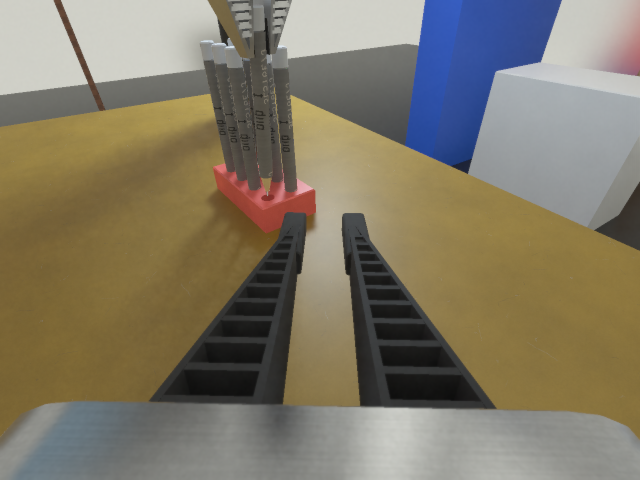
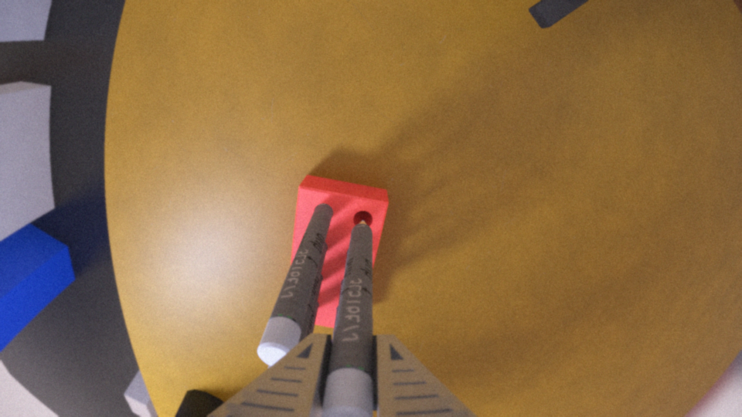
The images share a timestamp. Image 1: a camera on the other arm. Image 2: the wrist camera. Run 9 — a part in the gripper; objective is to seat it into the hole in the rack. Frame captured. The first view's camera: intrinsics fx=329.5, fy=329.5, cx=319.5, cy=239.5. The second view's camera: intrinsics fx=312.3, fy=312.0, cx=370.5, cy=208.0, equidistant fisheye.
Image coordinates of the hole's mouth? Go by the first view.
(267, 197)

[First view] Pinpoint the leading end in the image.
(267, 195)

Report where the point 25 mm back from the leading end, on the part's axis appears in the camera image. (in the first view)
(265, 170)

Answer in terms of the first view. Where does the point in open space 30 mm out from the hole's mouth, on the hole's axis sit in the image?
(263, 166)

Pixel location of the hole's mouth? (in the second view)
(363, 219)

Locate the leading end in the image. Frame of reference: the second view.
(362, 221)

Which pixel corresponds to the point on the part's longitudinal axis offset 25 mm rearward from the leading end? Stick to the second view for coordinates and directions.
(361, 236)

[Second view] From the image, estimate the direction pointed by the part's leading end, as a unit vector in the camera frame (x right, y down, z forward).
[0.00, -0.29, 0.96]

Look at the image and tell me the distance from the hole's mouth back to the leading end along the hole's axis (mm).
2 mm

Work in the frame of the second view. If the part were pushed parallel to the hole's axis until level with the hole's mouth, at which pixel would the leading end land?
(362, 219)

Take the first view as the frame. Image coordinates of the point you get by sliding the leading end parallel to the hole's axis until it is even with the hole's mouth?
(267, 197)

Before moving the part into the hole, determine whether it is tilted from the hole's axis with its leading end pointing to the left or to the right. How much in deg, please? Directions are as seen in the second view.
Right, 0.6°

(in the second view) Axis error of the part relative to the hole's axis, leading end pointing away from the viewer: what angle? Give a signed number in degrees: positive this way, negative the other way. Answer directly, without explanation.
5.0

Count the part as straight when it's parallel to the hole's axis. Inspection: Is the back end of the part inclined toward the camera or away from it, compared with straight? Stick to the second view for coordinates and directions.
The back end is inclined 5.0° toward the camera.
